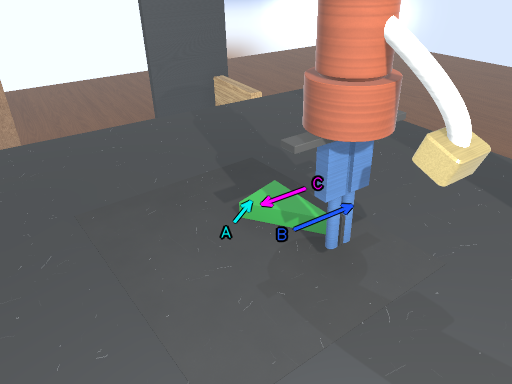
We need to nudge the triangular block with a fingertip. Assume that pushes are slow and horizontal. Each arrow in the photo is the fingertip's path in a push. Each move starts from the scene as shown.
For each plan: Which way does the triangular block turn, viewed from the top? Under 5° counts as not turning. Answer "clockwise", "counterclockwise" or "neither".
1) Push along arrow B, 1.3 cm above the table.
counterclockwise
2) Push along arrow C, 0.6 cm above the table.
counterclockwise
